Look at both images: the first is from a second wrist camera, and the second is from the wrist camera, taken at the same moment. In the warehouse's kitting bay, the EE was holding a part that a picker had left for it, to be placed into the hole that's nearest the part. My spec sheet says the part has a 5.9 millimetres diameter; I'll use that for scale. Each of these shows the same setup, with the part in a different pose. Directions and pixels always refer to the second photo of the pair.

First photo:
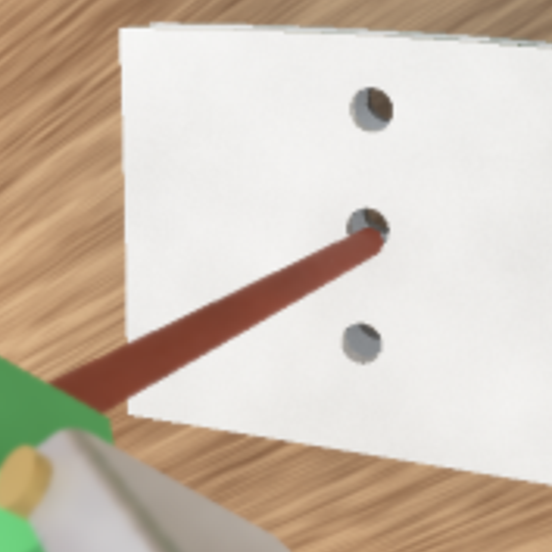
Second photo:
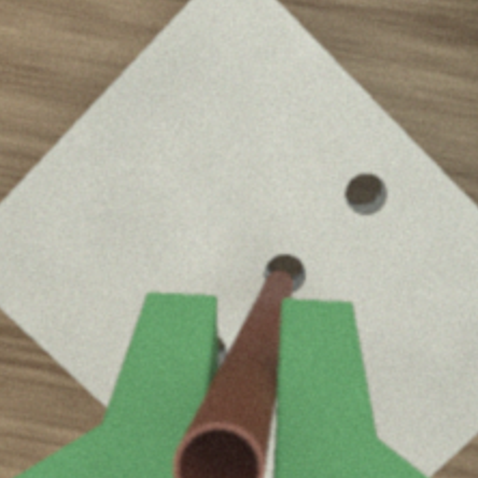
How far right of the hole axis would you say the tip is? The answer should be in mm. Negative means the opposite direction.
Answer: -1.2
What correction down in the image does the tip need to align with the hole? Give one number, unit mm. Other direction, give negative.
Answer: -2.0
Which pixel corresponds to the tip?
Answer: (279, 284)
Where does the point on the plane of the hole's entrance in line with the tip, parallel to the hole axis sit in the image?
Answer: (279, 283)
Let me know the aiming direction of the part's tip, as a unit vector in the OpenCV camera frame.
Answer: [0.03, -0.11, 0.99]

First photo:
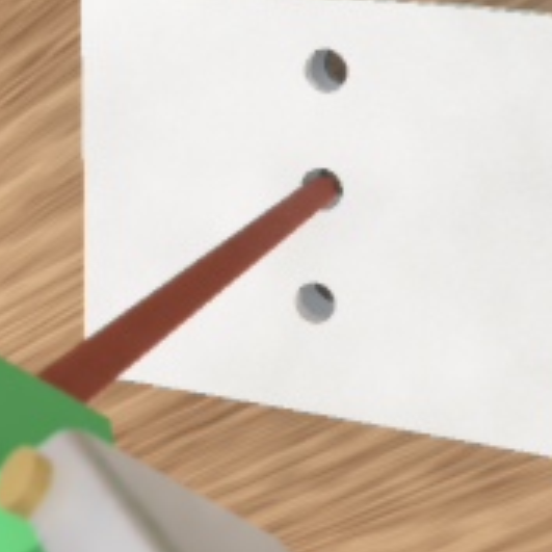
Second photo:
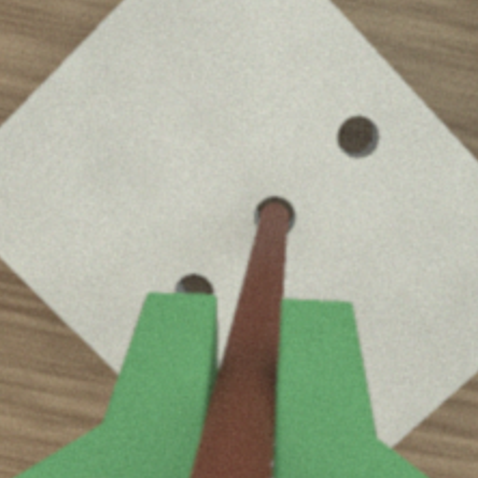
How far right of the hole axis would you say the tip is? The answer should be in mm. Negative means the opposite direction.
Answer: 0.0
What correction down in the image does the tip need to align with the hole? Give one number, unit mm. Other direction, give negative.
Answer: 0.0
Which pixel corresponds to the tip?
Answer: (274, 217)
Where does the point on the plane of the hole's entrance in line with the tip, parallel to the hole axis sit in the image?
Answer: (274, 217)
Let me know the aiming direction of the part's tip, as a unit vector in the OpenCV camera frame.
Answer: [0.03, -0.22, 0.98]

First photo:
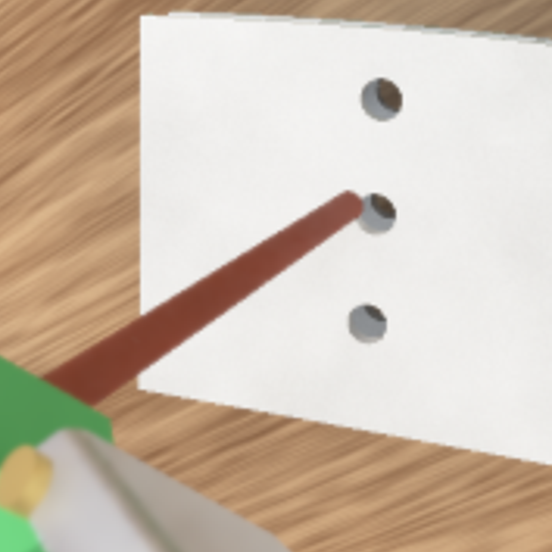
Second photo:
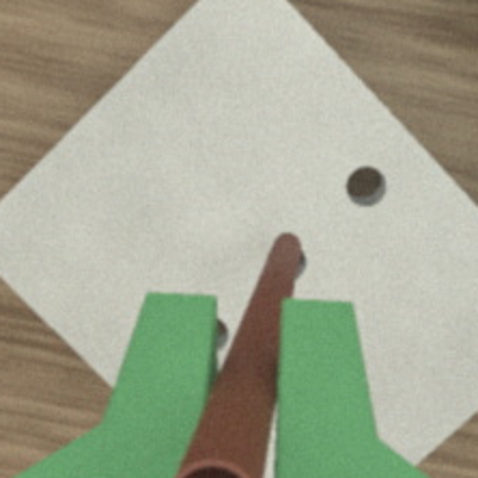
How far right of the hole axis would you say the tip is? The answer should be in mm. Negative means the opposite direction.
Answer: 0.2
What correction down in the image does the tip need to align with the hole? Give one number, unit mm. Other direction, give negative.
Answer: 5.0
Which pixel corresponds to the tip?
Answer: (287, 246)
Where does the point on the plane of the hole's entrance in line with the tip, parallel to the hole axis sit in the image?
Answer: (287, 239)
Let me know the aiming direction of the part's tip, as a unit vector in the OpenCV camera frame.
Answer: [0.05, -0.17, 0.98]

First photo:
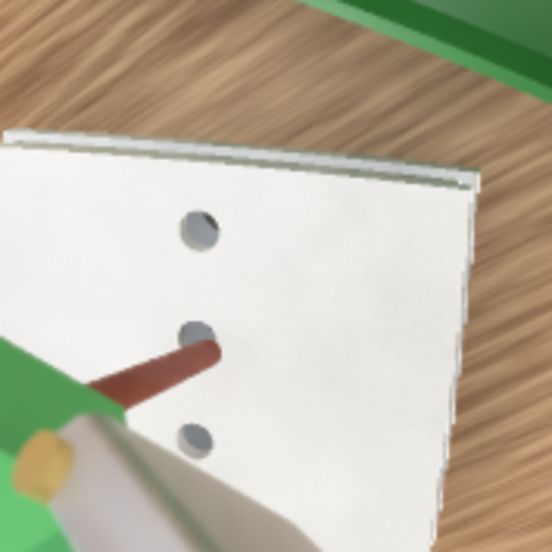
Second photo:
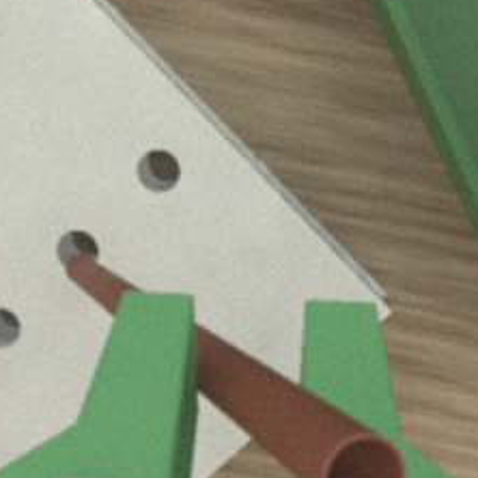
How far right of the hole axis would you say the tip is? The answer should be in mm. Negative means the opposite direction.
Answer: 0.5
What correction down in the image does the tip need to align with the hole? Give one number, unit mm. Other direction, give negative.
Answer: -3.5
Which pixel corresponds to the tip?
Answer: (79, 268)
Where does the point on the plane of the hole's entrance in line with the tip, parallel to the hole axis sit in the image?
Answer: (80, 267)
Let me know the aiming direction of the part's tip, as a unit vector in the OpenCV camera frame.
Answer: [-0.27, -0.13, 0.95]

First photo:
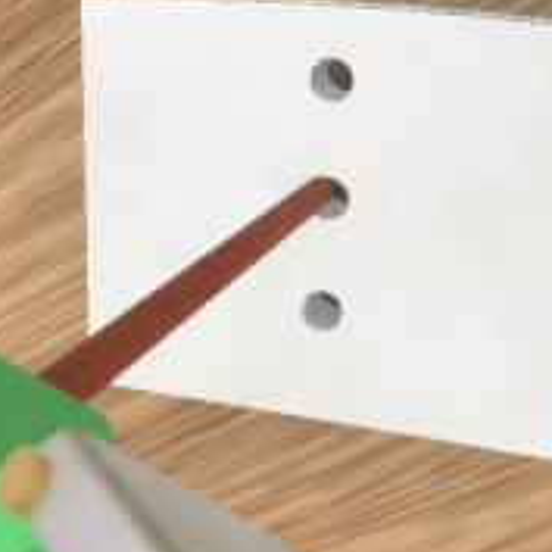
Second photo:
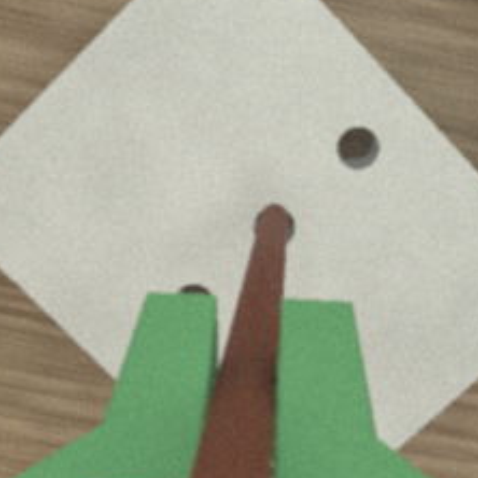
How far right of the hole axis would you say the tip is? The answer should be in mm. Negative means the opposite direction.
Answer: 0.0
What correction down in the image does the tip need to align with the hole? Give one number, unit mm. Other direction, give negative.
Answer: 2.2
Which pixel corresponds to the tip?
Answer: (274, 217)
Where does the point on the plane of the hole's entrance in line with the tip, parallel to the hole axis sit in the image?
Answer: (274, 217)
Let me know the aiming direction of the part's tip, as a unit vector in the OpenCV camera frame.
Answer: [0.03, -0.22, 0.98]
